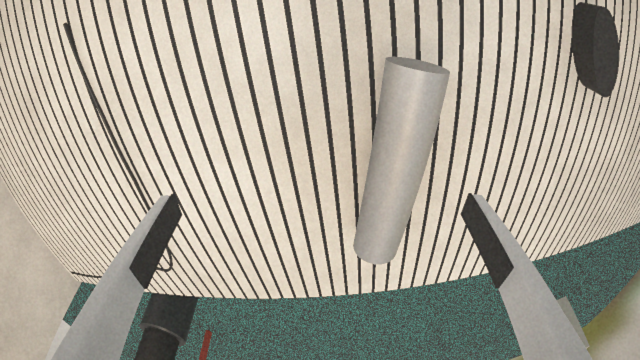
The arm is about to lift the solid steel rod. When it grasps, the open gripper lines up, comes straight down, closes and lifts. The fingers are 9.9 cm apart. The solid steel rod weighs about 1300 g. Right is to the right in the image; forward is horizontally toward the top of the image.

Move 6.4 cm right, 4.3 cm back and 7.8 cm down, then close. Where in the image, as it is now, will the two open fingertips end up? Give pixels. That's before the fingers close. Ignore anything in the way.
(344, 177) and (480, 177)

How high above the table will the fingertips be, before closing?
2.6 cm

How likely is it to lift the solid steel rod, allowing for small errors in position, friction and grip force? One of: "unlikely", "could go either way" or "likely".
could go either way

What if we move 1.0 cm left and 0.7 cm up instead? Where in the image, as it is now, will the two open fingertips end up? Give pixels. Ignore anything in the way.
(147, 215) and (443, 217)

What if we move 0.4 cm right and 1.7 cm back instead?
(201, 239) and (457, 237)

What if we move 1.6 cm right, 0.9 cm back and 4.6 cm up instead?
(186, 348) and (543, 324)

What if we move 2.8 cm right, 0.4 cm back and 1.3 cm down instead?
(263, 190) and (503, 188)

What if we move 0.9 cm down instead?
(186, 188) and (454, 188)

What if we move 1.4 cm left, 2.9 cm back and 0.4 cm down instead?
(175, 248) and (406, 252)

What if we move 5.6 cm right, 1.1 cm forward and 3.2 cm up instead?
(351, 265) and (620, 230)

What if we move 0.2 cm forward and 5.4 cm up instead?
(106, 344) and (536, 343)
